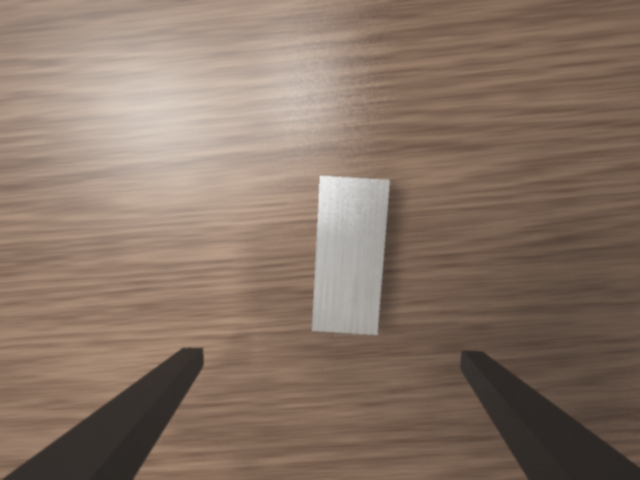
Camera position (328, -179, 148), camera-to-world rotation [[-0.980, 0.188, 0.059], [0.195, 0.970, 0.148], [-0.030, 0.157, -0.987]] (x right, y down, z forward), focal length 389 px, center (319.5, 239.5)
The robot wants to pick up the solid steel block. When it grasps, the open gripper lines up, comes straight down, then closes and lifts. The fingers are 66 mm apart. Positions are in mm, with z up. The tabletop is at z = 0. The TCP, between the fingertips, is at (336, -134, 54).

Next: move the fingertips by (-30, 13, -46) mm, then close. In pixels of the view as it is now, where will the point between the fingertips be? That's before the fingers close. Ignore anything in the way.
(417, 318)

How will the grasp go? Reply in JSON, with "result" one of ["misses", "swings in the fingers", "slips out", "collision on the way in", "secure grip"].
{"result": "collision on the way in"}
